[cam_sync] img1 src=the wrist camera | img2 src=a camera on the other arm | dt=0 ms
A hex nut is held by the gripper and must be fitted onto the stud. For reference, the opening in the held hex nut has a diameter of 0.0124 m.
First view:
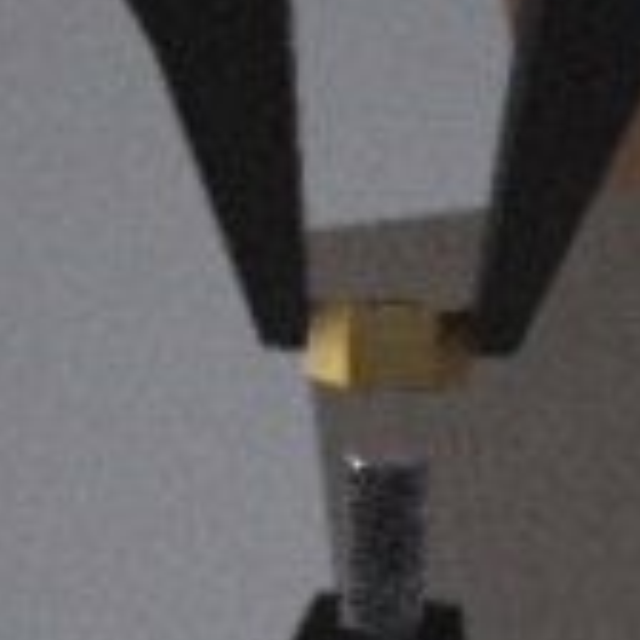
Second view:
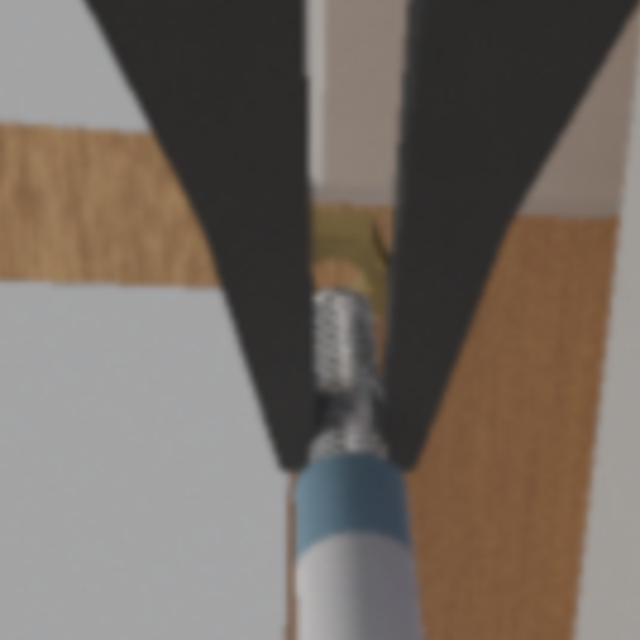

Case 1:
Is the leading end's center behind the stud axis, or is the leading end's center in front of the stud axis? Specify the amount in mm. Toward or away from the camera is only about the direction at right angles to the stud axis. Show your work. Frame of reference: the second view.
The second view: leading end at (334, 291), stud at (339, 315)
The first view: leading end at (386, 381), stud at (386, 452)
Let g be the gap along the axis, d the offset away from the second view's camera, and s the offset to the right in the second view
s ≈ -0.6 mm
In the second view it looks 4.0 mm out along the axis: 0.6 g - 0.8 d = 4.0
In the first view it looks 9.5 mm out along the axis: 0.98 g + 0.21 d - 0.04 s = 9.5
Solving: g = 9.3 mm, d = 1.9 mm
So: behind, 1.9 mm
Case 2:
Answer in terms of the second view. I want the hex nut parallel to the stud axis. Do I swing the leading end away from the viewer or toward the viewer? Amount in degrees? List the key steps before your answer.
Leading end at (334, 291)
10 mm back along its center line: (333, 259)
If it were straight, that would be at (331, 257)
The difference has a component of 2.4 px away from the viewer
At about 4.87 px/mm, that's 2.4 / 4.87 = 0.5 mm
Its tail end leans asin(0.5 / 10) = 3° that way, so its leading end points toward the viewer
So: away, 3°
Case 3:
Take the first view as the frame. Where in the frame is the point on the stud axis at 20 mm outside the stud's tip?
(391, 301)
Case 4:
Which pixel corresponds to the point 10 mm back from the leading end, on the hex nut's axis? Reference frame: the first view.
(391, 304)
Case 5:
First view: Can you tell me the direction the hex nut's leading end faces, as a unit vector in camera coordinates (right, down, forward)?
[-0.07, 0.96, 0.28]
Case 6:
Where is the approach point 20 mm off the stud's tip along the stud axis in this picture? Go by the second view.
(334, 245)
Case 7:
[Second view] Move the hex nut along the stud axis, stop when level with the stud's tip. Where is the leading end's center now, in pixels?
(336, 325)
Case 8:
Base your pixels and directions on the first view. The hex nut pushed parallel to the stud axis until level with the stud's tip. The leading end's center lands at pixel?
(384, 449)
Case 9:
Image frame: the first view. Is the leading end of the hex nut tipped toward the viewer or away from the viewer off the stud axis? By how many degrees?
toward, 2°
